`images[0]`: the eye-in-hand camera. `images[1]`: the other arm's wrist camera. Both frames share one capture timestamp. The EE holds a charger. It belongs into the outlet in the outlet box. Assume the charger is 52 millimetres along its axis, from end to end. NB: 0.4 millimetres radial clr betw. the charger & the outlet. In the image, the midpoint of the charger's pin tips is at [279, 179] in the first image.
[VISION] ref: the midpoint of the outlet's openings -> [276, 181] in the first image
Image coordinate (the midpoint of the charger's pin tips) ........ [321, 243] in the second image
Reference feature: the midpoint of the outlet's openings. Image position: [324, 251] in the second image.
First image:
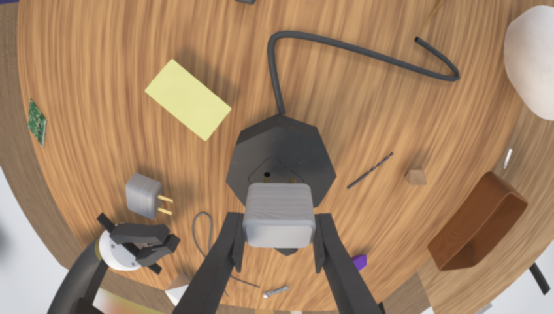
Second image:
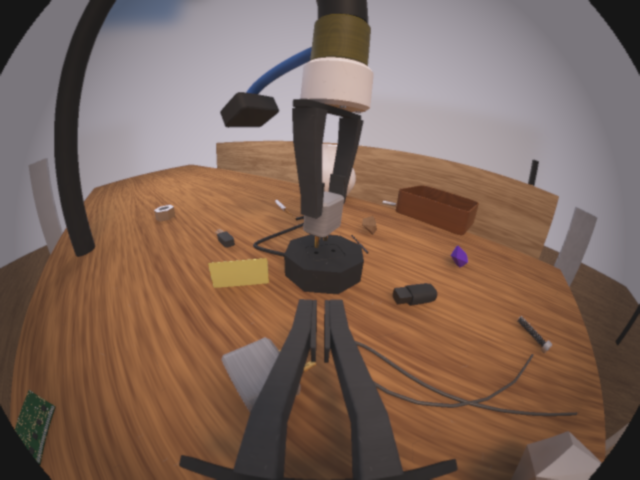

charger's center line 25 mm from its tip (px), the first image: [279, 203]
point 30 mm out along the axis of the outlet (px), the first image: [276, 208]
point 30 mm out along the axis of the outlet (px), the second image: [326, 225]
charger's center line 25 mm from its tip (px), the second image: [323, 222]
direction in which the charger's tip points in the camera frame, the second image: [-0.09, 0.88, 0.47]
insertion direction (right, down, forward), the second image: [-0.05, 0.90, 0.44]
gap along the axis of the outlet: 0.0065 m
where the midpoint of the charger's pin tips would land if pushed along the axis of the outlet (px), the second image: [320, 249]
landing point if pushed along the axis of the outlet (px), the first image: [279, 174]

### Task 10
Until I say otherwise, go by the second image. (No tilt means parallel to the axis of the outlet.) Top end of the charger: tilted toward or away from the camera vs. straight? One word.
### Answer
toward

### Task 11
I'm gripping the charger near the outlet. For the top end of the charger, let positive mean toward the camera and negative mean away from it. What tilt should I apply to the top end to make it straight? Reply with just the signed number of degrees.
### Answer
-2

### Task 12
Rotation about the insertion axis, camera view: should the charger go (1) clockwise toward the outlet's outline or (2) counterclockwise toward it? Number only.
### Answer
1

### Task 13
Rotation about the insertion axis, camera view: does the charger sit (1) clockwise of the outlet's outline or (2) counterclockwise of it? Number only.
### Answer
2

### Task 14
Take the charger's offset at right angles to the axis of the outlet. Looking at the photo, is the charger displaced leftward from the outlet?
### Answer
Yes

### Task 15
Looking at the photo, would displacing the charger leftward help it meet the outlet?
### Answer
No

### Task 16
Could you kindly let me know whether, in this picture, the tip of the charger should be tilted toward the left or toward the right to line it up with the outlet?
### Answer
The tip should be tilted toward the right.

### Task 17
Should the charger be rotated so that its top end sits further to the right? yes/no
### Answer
no

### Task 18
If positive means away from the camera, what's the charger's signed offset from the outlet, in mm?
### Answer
+5.1 mm

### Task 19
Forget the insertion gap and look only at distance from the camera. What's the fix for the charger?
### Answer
Move it toward the camera.
